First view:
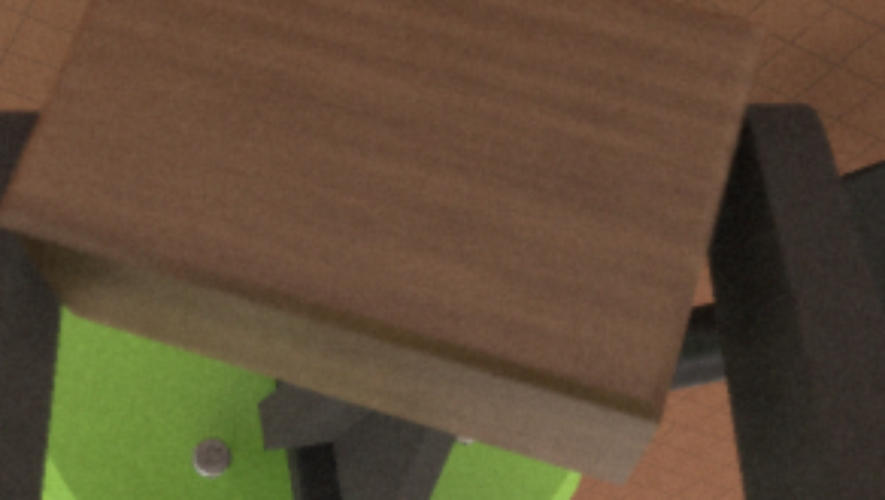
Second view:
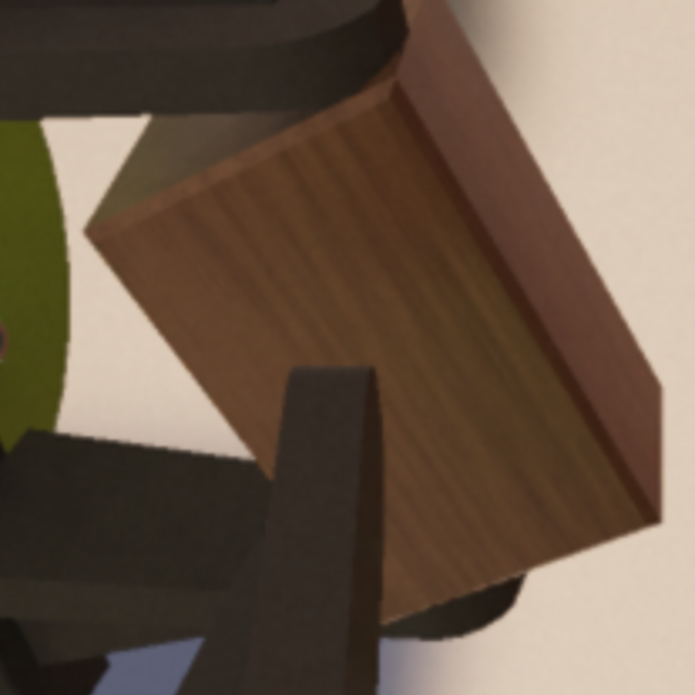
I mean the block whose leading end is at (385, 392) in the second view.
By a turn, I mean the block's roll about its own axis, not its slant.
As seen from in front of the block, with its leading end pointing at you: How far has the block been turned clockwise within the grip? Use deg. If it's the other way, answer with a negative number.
-19
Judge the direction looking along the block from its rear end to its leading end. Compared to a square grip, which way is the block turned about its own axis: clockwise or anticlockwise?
Clockwise
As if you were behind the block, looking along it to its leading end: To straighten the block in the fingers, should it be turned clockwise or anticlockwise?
Anticlockwise
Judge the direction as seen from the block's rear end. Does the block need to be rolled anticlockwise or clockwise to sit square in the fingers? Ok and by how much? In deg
Anticlockwise, 19°
